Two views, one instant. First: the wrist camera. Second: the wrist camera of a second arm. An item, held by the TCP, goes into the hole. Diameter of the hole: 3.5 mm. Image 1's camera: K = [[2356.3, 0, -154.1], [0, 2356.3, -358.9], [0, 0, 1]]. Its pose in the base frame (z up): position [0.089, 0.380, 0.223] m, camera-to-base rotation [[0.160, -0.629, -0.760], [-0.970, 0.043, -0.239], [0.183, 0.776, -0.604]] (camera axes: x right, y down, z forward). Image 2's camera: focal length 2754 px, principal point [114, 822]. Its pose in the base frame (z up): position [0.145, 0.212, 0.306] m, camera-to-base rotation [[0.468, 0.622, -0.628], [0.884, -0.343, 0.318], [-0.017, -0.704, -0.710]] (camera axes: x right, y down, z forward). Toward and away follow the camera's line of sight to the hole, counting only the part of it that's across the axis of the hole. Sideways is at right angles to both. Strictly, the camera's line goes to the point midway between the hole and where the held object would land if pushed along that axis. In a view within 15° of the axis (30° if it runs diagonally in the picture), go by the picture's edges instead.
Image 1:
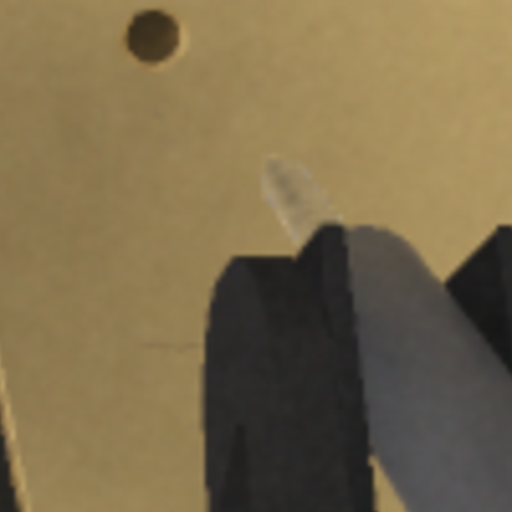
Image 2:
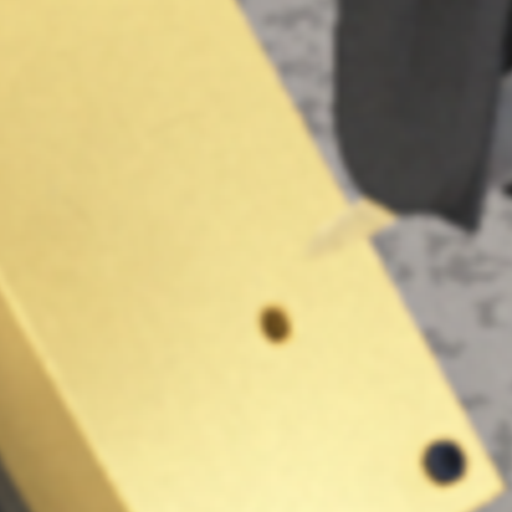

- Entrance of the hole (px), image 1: [154, 39]
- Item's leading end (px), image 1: [268, 156]
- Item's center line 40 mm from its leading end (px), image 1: [489, 485]
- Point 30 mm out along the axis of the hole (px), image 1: [263, 212]
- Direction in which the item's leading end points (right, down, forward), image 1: [-0.06, -0.14, 0.99]
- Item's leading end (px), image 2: [303, 256]
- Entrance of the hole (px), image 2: [278, 323]
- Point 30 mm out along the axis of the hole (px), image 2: [461, 216]
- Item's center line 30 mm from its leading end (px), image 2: [501, 134]
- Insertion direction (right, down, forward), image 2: [-0.47, 0.14, 0.87]
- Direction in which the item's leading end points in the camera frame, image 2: [-0.47, 0.15, 0.87]
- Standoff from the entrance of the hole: 13.1 mm
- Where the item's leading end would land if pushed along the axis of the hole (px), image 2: [229, 302]
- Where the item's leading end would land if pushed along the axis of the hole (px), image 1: [220, 85]

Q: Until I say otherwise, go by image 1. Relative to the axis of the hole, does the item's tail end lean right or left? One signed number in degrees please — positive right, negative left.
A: 0.0

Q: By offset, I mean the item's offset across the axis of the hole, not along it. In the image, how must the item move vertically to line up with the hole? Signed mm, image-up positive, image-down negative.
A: +3.2 mm

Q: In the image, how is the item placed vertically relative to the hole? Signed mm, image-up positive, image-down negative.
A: -3.2 mm
